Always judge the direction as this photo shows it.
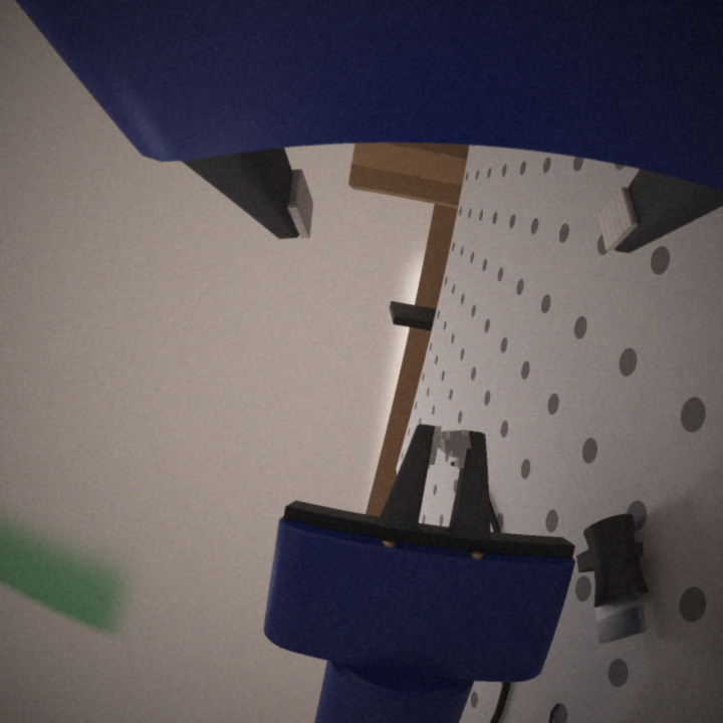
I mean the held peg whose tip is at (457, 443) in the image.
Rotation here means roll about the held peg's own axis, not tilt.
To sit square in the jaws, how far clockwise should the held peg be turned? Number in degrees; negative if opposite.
+16
